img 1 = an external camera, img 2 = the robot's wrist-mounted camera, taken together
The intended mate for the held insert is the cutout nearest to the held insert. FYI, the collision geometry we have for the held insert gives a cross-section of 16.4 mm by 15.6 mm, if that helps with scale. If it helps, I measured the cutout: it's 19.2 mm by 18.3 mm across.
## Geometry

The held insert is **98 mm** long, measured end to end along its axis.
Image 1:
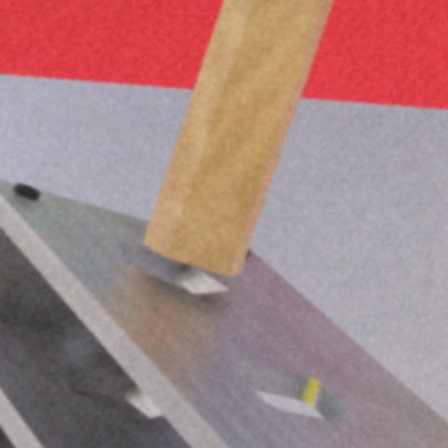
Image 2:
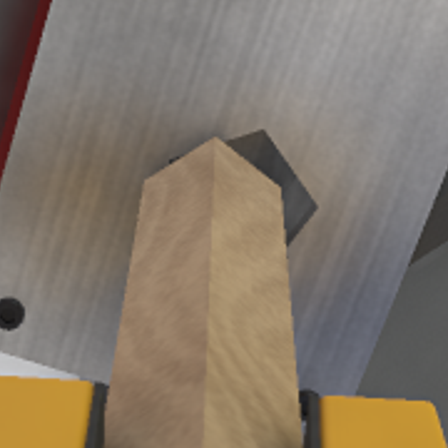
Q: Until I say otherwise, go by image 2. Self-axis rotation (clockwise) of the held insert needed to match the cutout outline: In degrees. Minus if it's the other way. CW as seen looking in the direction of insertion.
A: +15

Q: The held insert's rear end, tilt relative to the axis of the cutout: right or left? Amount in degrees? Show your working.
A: Leading end at [211, 205]
50 mm back along its center line: [202, 407]
If it were straight, that would be at [225, 338]
The difference has a component of 21.0 px left
At about 11.42 px/mm, that's 21.0 / 11.42 = 1.8 mm
Its rear end leans asin(1.8 / 50) = 2° that way, so its leading end points right
Answer: Left, 2°

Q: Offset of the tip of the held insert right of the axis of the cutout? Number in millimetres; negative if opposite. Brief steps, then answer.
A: Leading end at [211, 205], cutout at [236, 207]
Gap along the axis ≈ 2.3 mm
Pushed straight in, it lands at [210, 200]
Its miss has a component of 25.7 px left
Scale that way ≈ 8.15 px/mm
Offset = 25.7 / 8.15 = 3.2 mm
Answer: -3.2

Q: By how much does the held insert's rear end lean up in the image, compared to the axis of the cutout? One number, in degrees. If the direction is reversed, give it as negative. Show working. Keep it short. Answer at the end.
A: Leading end at [211, 205]
50 mm back along its center line: [202, 407]
If it were straight, that would be at [225, 338]
The difference has a component of 71.2 px down in the image
At about 10.7 px/mm, that's 71.2 / 10.7 = 6.7 mm
Its rear end leans asin(6.7 / 50) = 8° that way, so its leading end points up in the image
Answer: -8
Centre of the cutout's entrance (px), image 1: [170, 269]
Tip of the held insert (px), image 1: [193, 260]
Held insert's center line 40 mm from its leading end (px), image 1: [273, 26]
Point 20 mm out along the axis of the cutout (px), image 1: [218, 156]
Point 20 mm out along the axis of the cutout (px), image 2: [243, 250]
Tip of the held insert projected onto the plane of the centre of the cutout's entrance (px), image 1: [188, 273]

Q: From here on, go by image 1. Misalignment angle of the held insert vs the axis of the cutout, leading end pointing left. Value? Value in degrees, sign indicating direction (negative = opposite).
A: -4

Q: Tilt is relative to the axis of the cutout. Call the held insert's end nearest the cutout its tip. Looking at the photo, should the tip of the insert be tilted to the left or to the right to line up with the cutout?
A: To the left.
